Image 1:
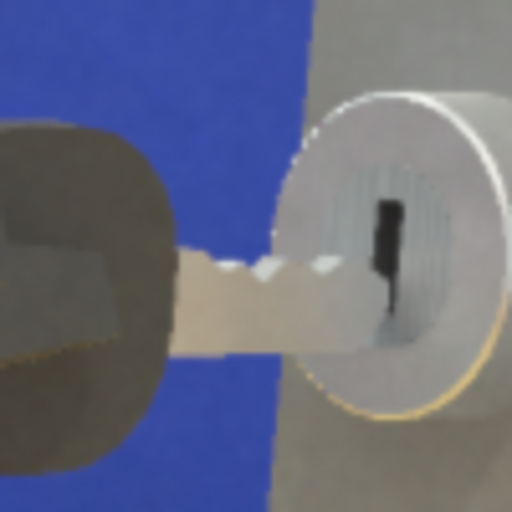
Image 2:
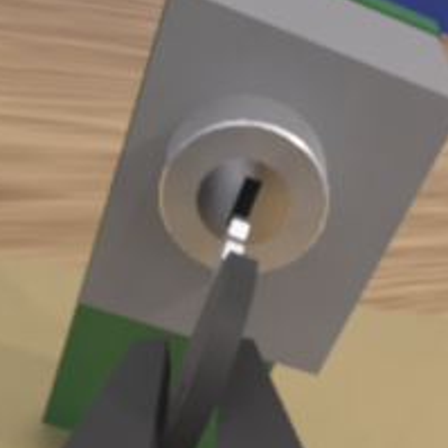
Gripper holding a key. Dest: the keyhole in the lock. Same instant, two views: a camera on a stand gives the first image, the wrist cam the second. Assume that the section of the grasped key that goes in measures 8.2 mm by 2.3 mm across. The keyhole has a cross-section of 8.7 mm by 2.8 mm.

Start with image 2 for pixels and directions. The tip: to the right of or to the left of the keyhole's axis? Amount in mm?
Left, 0.7 mm
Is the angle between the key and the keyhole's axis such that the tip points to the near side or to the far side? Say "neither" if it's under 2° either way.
neither
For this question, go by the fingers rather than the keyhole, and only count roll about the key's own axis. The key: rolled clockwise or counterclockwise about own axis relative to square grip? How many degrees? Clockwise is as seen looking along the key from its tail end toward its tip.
Clockwise, 22°
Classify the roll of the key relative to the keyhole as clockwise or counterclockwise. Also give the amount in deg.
0°
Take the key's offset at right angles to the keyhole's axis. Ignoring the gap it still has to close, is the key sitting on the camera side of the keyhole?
No
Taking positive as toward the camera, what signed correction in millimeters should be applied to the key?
+3.0 mm
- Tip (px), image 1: (378,297)
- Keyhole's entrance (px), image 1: (386,256)
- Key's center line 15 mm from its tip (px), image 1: (234,297)
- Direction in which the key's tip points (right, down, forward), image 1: [0.76, -0.12, 0.64]
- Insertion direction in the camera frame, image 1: [0.70, -0.14, 0.70]
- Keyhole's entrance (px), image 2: (244,203)
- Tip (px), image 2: (238,223)
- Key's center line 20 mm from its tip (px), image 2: (220,294)
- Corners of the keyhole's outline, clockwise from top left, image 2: (245,175), (263,181), (242,230), (225,224)
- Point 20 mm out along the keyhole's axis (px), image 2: (239,276)
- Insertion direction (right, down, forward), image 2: [0.00, -0.64, 0.77]
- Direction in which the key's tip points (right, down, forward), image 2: [0.08, -0.61, 0.78]
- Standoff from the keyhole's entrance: 0.7 mm
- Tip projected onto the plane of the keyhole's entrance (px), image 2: (238,221)
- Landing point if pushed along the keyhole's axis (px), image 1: (384,297)
